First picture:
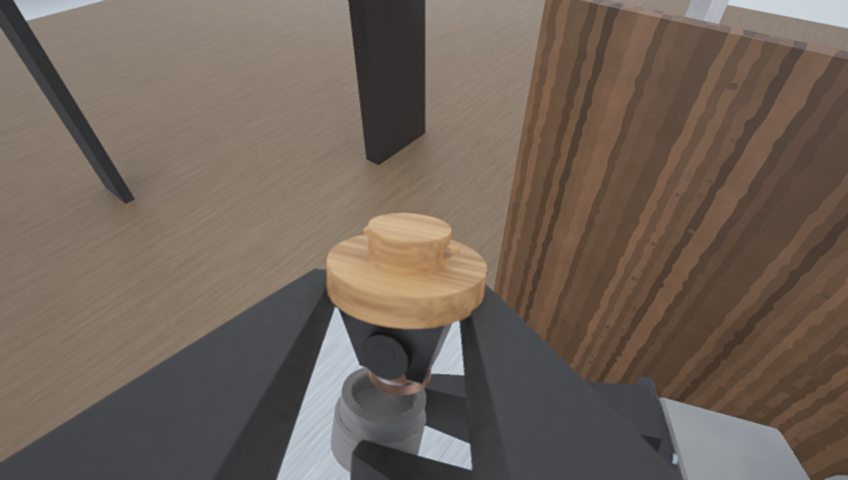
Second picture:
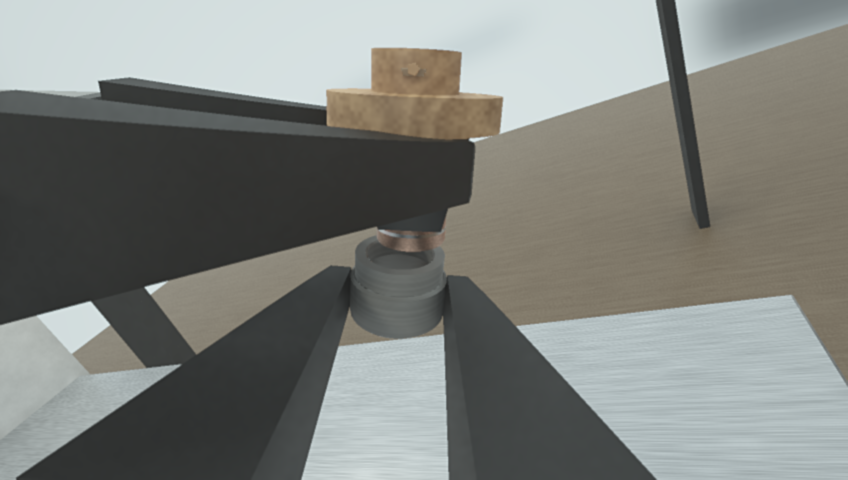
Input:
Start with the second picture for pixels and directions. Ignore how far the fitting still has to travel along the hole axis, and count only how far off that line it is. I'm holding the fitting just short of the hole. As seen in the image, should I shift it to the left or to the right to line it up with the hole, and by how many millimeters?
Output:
To the left, 3.2 mm

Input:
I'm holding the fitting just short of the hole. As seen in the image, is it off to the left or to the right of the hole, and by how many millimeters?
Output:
To the right, 3.2 mm

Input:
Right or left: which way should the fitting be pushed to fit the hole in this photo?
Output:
It should be pushed to the left.

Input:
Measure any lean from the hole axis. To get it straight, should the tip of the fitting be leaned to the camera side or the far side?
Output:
Lean it 5° to the far side.

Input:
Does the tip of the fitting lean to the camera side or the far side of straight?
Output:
It leans to the camera side, by 5°.

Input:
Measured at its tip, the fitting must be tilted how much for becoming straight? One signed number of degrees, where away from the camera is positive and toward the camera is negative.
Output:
+5°

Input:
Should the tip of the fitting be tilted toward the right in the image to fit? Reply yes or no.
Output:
no

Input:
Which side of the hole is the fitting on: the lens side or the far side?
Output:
the lens side

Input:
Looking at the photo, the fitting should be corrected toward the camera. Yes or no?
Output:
No

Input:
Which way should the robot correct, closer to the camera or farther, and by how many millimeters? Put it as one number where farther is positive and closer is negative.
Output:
+3.6 mm
